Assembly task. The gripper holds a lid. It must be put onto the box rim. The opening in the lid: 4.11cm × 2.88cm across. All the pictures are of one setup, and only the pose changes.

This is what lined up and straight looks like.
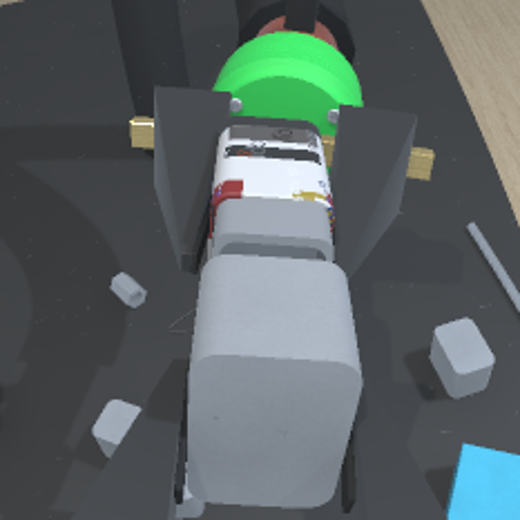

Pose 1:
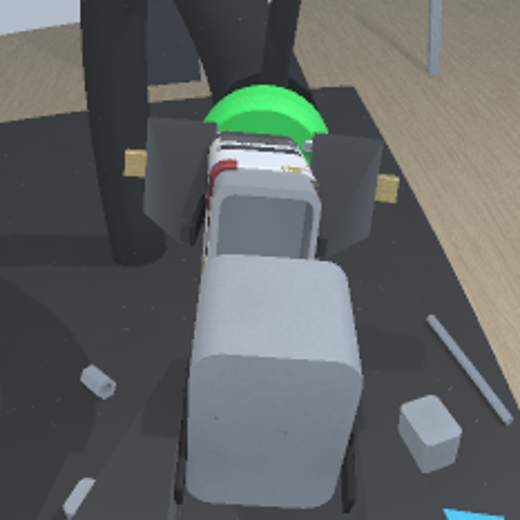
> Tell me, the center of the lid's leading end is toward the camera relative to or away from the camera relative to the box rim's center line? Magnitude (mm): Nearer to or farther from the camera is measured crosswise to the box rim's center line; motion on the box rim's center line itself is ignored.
away, 6 mm
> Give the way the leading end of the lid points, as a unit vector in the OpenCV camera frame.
[0.06, -0.62, 0.78]

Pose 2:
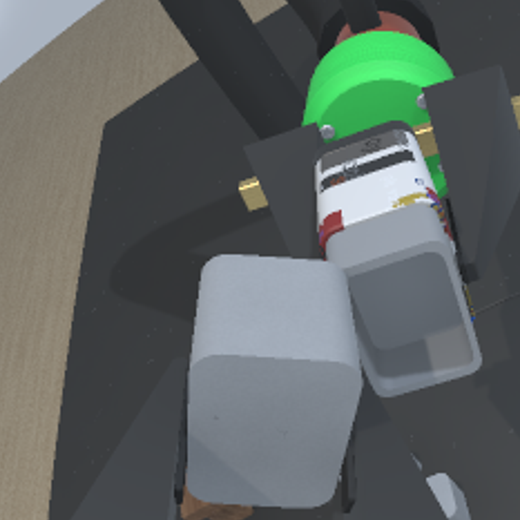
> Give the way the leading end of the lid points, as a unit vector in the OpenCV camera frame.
[0.06, -0.62, 0.78]

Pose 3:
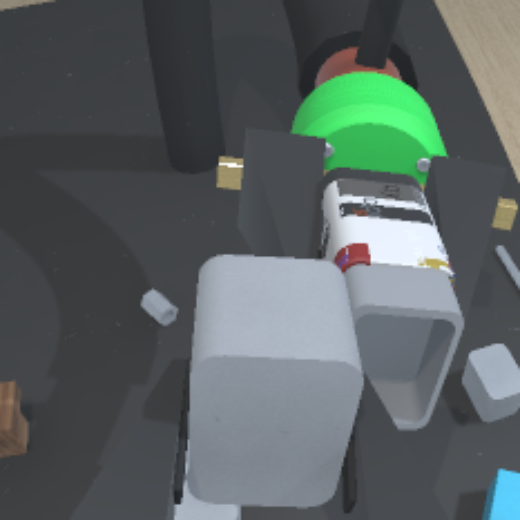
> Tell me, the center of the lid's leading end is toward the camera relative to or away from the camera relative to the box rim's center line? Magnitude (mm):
toward, 17 mm
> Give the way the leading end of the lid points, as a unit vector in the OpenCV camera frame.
[0.03, -0.62, 0.78]

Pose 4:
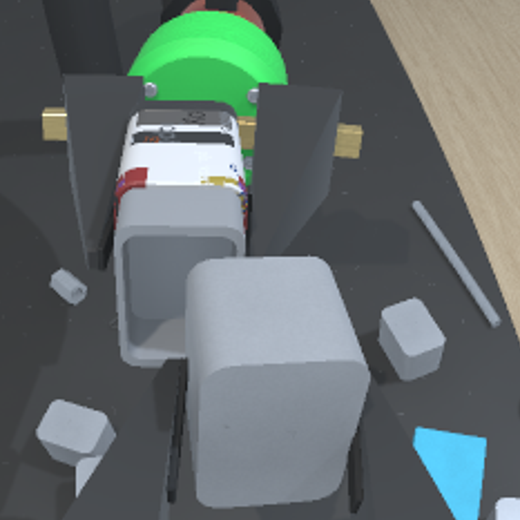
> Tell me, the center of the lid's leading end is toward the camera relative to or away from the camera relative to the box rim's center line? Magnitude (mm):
away, 8 mm
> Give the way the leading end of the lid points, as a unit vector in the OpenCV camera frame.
[-0.11, -0.65, 0.75]

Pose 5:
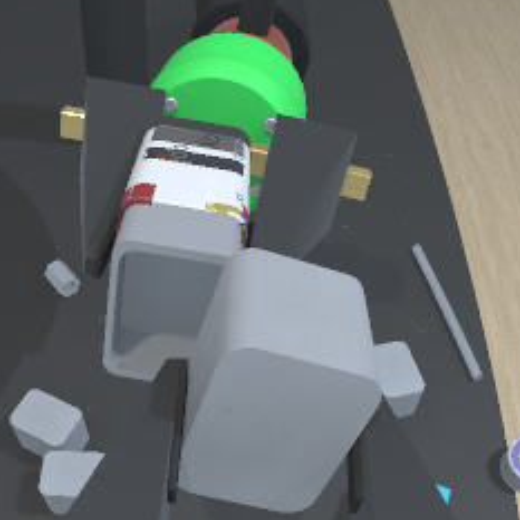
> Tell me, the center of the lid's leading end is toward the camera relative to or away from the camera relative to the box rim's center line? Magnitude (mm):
away, 1 mm
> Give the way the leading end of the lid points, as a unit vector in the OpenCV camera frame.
[0.06, -0.62, 0.78]

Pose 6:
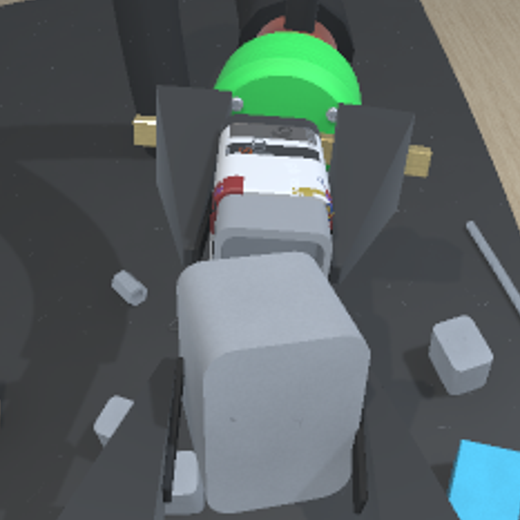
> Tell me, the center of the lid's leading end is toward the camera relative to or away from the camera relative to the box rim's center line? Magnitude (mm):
toward, 1 mm
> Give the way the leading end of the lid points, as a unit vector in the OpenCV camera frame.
[-0.19, -0.55, 0.81]

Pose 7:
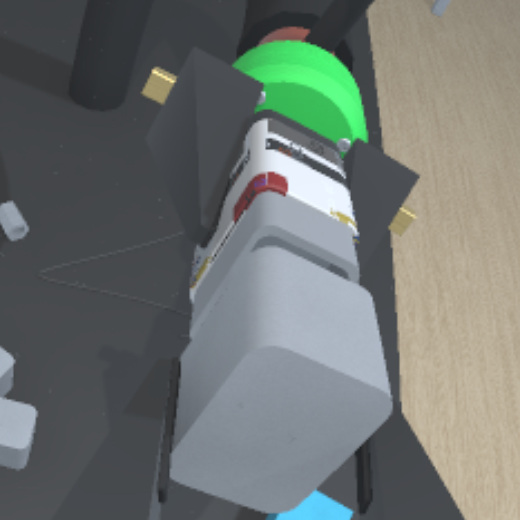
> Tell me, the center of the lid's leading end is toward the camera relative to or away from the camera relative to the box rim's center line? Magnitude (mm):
0 mm
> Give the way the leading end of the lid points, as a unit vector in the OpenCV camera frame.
[0.06, -0.62, 0.78]
